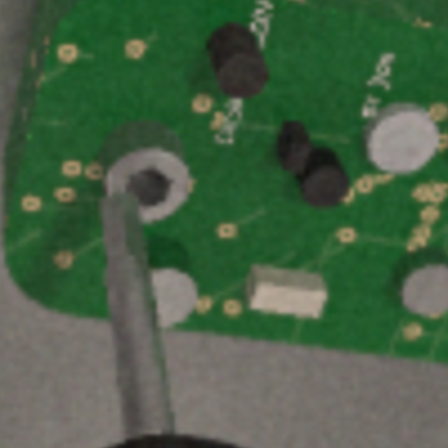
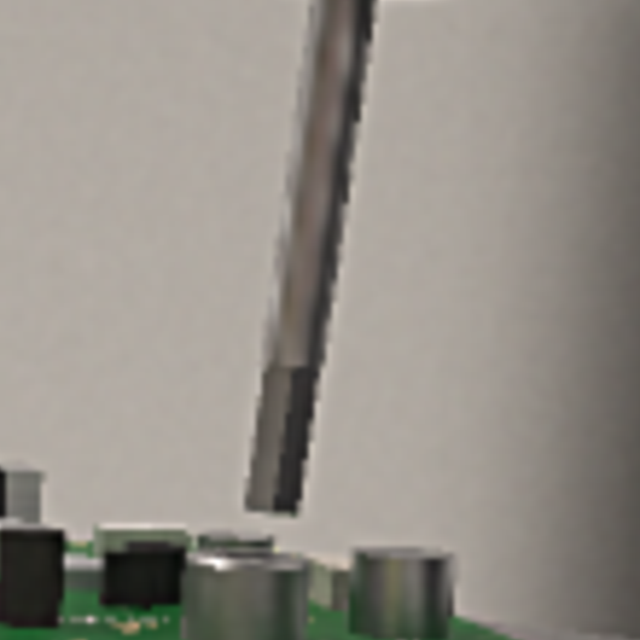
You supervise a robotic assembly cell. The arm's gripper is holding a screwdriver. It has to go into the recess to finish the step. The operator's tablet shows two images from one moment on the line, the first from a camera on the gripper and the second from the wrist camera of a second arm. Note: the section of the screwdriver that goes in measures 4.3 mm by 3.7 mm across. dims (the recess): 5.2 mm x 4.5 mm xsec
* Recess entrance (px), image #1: (147, 188)
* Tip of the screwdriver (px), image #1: (119, 206)
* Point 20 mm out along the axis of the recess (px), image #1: (174, 316)
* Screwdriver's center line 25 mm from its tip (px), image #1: (144, 396)
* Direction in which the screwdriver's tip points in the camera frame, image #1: [-0.06, -0.49, 0.87]
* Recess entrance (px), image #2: (248, 555)
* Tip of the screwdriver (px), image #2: (270, 512)
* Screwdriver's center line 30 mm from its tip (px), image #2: (335, 60)
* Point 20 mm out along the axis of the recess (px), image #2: (270, 266)
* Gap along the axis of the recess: 3.4 mm
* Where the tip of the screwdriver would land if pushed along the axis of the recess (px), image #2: (266, 561)
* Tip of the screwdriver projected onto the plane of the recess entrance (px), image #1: (116, 186)

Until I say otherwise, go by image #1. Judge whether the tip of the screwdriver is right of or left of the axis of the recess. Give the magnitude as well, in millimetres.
Left, 3.1 mm

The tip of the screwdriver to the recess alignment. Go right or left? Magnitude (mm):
Right, 3.1 mm

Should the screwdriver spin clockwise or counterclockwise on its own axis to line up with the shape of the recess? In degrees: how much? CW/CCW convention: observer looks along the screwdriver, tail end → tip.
Can't tell exactly from this view: somewhere between 36° clockwise and 7° clockwise. A closer look or another angle would help.

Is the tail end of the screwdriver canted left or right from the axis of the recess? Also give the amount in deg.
Left, 1°

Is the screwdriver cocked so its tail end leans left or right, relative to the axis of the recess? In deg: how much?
Left, 1°

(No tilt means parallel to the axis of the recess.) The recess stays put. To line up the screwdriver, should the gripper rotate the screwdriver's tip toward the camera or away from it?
Rotate the tip 4° away from the camera.

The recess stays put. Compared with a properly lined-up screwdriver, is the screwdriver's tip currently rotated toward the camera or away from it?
The tip is rotated 4° toward the camera.

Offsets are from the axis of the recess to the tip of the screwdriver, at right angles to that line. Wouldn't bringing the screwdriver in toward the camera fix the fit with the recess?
No

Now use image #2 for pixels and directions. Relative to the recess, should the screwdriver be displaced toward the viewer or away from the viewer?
Away from the viewer

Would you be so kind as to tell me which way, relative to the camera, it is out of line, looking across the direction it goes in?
Toward the camera
